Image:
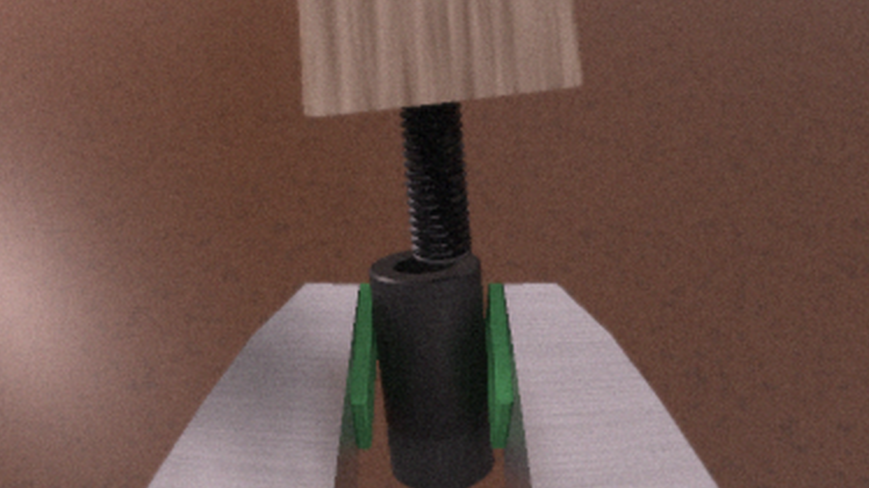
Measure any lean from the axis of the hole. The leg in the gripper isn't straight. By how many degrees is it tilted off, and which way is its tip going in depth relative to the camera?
6°, tip away from the camera
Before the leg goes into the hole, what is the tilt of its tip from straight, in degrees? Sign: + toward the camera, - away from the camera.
-6°
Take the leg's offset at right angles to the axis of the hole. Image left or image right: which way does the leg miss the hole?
Image right
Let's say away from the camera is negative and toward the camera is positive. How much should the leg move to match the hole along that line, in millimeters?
-5.8 mm
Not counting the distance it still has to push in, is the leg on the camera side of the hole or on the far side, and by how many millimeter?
On the camera side, 5.8 mm.
